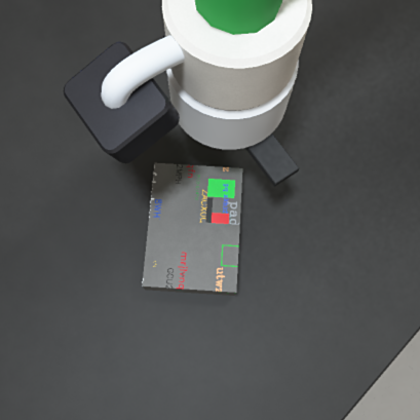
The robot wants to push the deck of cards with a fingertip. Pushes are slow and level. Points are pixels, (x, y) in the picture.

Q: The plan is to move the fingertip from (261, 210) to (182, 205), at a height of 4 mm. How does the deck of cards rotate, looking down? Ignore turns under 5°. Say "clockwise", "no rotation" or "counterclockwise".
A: counterclockwise
